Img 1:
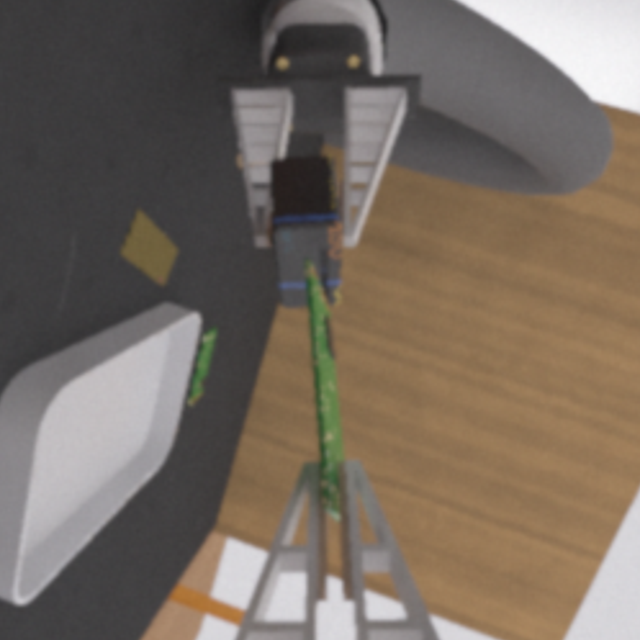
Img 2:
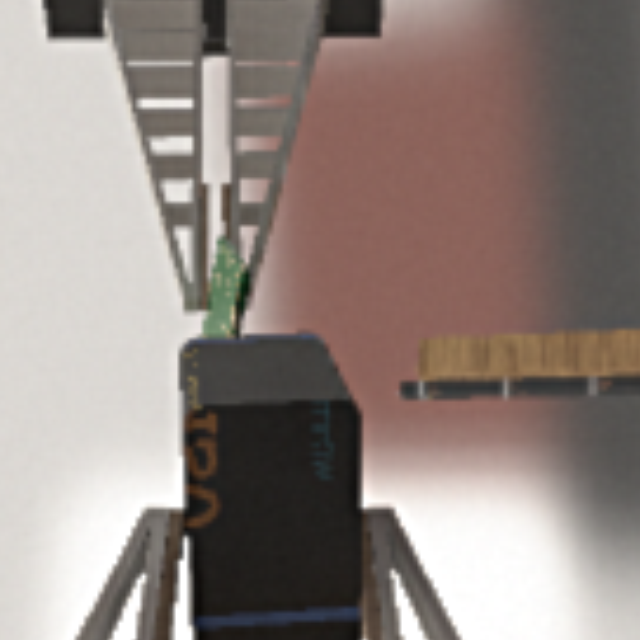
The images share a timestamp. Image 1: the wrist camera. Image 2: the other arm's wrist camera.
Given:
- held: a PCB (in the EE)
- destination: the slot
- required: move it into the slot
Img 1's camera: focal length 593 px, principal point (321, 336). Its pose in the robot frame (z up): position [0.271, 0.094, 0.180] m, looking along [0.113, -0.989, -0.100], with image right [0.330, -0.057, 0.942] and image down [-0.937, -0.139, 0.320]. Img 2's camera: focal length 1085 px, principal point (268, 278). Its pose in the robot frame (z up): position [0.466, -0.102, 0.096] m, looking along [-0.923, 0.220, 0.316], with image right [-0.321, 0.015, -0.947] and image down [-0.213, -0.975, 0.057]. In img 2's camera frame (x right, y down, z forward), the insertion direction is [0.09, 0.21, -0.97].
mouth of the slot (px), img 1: (324, 277)
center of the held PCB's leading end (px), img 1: (317, 283)
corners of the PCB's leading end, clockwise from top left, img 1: (303, 258), (309, 257), (329, 306), (324, 306)
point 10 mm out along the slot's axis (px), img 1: (326, 301)
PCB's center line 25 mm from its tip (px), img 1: (324, 360)
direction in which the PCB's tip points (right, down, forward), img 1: [-0.08, -0.88, 0.47]
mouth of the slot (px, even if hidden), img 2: (222, 493)
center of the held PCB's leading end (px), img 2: (232, 352)
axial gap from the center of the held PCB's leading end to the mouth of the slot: 16.0 mm
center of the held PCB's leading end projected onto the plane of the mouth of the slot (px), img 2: (239, 382)
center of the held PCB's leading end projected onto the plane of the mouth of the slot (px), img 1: (314, 242)

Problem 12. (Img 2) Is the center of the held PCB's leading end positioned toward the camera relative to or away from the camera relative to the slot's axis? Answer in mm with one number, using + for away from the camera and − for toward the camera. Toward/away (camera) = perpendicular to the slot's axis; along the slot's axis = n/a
-16.7

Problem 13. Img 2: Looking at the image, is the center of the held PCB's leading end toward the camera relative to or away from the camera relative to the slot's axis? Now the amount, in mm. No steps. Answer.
16.7 mm toward

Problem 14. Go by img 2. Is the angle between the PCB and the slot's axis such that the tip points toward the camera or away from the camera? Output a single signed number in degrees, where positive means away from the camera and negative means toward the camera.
-5.1

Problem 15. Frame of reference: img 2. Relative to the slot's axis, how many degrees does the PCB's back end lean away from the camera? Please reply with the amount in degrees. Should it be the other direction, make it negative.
+5.1

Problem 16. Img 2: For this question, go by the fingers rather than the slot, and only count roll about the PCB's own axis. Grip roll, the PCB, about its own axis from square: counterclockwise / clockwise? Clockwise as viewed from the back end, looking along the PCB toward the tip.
counterclockwise

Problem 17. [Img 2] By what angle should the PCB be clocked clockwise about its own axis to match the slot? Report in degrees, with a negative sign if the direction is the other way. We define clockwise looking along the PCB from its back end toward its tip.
+11.7

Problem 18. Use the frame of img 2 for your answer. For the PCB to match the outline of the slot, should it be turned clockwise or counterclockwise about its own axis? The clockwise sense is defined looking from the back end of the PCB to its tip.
clockwise
